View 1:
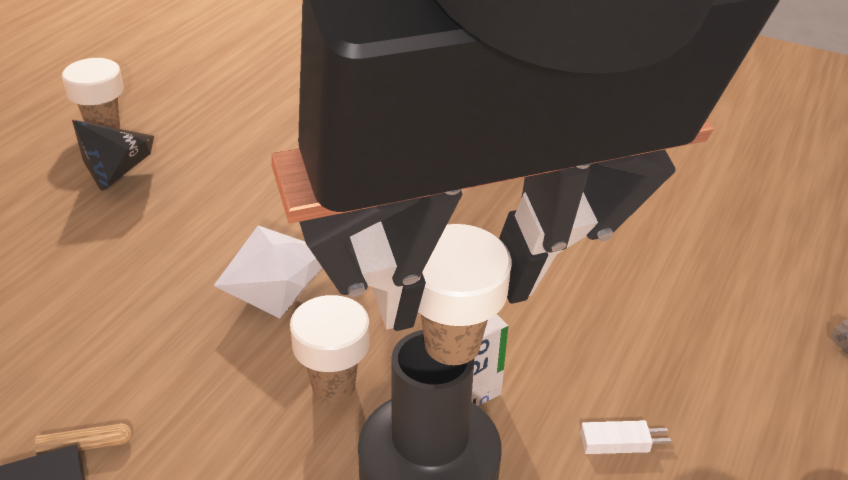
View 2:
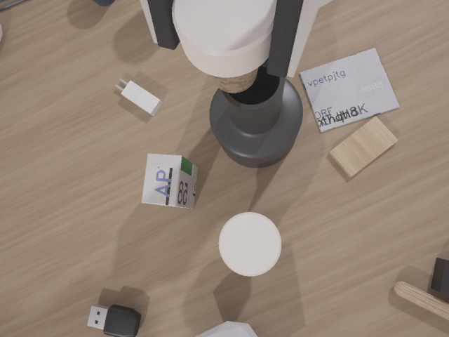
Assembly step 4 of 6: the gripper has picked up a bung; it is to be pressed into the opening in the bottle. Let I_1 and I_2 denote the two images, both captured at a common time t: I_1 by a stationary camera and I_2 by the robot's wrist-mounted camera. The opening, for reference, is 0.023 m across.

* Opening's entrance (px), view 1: (432, 358)
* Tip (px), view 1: (452, 343)
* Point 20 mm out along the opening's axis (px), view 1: (434, 313)
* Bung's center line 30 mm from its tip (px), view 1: (457, 278)
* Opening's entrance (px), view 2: (251, 78)
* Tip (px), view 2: (234, 72)
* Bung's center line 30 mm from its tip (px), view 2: (227, 24)
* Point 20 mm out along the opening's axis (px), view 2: (249, 53)
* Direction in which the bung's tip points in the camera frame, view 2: [0.10, 0.20, 0.97]
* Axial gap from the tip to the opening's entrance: 3.6 mm
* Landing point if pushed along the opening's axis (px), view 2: (235, 75)
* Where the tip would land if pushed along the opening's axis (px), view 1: (452, 351)
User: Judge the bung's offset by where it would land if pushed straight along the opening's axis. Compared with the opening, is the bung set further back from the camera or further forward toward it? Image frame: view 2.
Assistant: Further back
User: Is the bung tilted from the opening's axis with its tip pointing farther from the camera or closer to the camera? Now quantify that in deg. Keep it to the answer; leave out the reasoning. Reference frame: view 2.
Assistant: Closer, 3 degrees
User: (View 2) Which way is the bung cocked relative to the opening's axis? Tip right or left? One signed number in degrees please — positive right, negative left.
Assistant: -2
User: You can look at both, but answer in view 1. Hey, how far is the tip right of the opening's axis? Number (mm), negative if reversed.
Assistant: +6.1
